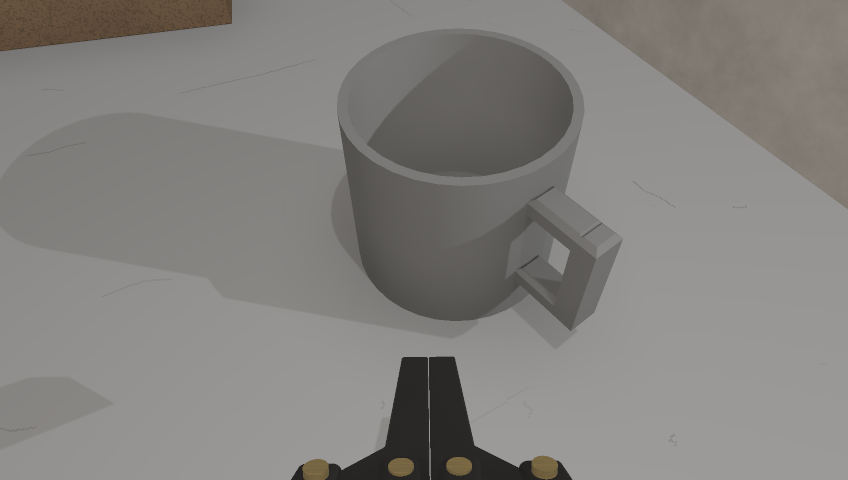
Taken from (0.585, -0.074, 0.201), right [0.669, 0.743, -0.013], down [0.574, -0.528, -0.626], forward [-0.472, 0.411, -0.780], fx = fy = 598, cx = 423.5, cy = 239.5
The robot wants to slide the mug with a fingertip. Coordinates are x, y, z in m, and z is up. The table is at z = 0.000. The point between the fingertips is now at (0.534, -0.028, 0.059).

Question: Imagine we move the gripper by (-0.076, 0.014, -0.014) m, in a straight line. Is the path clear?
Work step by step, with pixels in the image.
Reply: Path of the gripper's tip: (428, 375) to (311, 219)
Height above the table: 0.059 m to 0.044 m
Nothing is in the way.
Answer: Yes.
